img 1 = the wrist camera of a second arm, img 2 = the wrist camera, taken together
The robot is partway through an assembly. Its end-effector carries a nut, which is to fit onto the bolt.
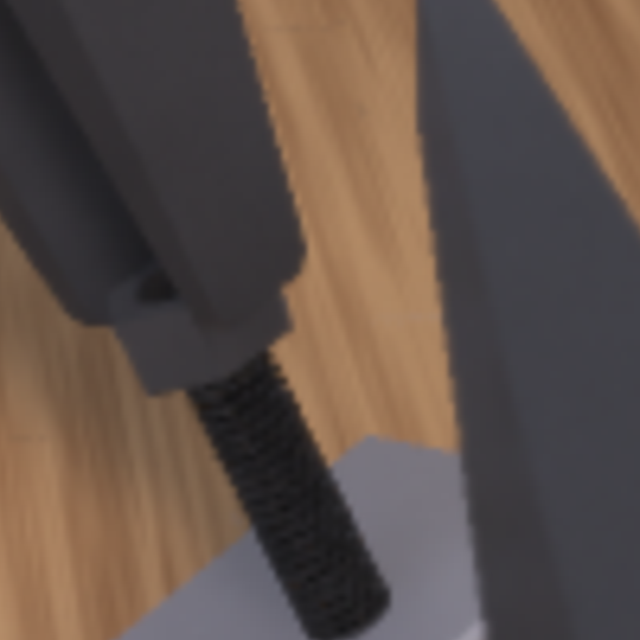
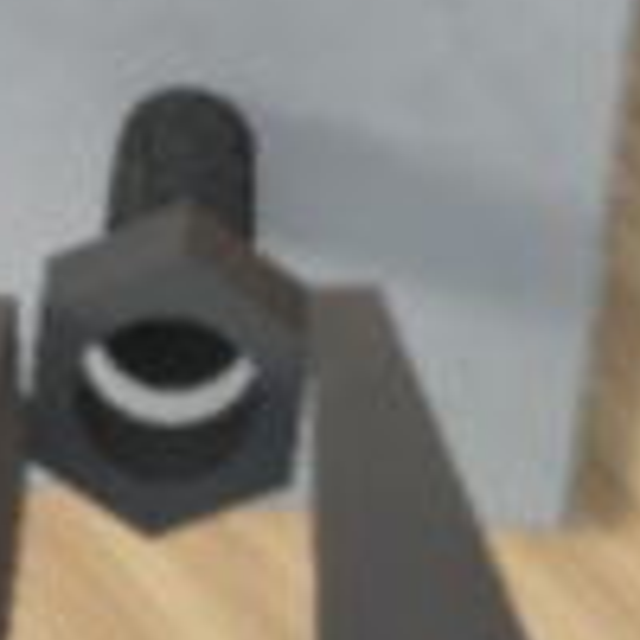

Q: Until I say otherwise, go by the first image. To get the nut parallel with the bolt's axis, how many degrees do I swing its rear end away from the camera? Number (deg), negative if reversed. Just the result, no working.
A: 0
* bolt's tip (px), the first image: (225, 365)
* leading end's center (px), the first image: (218, 347)
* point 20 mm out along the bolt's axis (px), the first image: (118, 149)
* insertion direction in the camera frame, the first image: [0.42, 0.89, 0.17]
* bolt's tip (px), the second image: (171, 323)
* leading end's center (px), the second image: (171, 340)
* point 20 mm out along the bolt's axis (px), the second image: (156, 510)
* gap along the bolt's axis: 1.5 mm
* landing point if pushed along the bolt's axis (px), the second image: (172, 327)
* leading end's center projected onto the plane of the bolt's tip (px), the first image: (226, 364)
